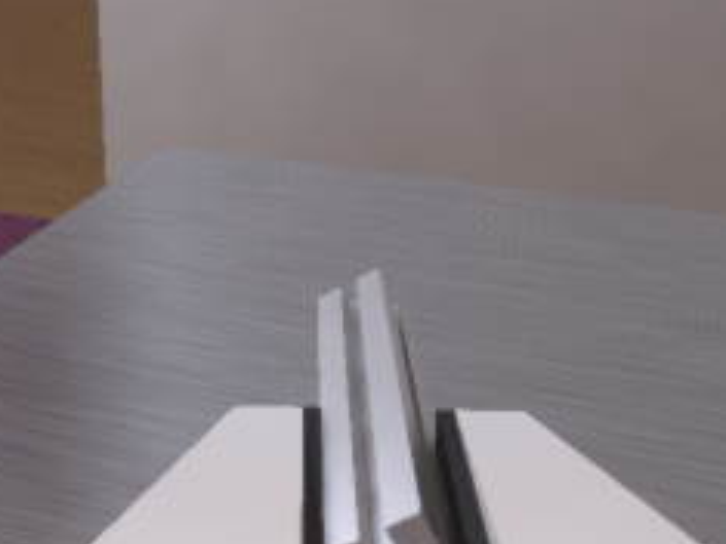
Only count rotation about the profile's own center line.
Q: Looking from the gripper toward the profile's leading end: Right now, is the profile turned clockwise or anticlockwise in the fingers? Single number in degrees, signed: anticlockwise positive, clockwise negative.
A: 28
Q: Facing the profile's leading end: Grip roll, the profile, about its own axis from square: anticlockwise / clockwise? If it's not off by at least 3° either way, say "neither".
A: clockwise
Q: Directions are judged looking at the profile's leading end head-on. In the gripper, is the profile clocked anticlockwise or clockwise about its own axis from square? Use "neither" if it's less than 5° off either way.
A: clockwise
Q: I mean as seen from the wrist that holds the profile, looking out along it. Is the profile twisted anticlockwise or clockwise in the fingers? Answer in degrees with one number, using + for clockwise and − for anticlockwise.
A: -28
